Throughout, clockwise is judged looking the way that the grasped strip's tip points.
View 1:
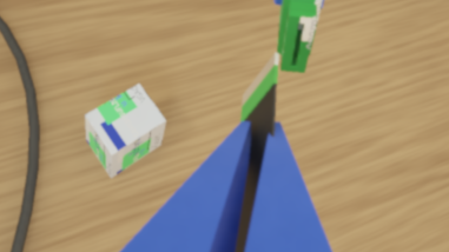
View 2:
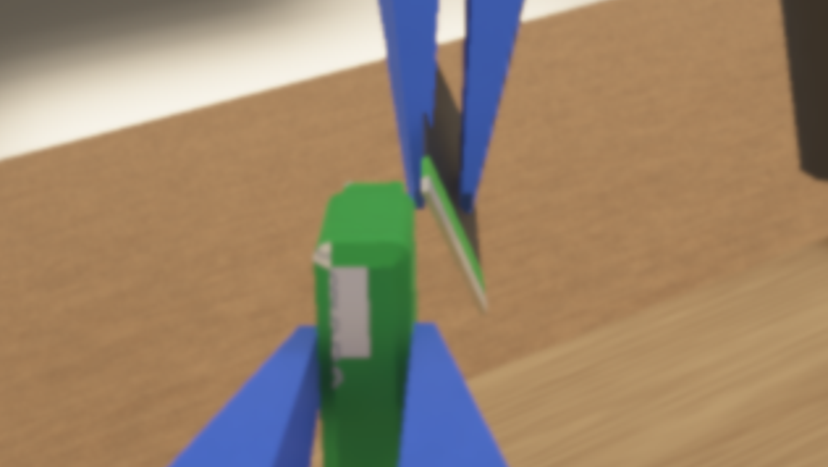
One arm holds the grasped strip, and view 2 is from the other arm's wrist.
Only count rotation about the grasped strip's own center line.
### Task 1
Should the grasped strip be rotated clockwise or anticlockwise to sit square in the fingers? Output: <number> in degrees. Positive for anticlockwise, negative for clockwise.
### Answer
28
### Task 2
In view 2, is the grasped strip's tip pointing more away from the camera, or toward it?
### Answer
toward
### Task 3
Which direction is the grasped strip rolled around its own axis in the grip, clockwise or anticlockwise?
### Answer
clockwise
